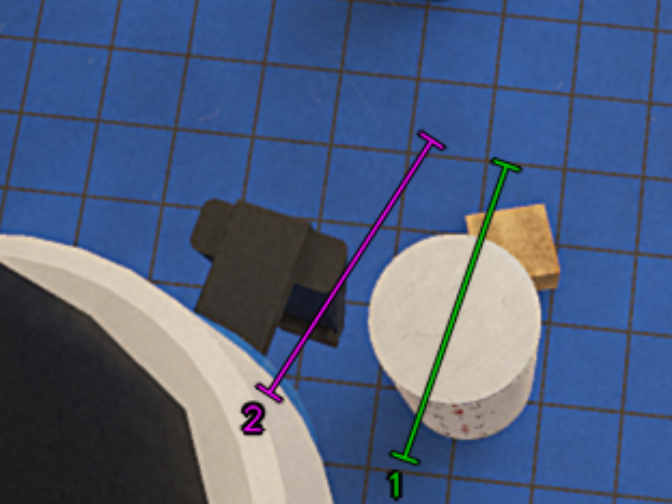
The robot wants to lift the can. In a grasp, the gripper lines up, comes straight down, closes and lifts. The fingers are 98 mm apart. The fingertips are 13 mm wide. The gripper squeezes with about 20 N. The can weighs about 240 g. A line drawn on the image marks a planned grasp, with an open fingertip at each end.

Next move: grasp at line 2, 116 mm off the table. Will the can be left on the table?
Yes
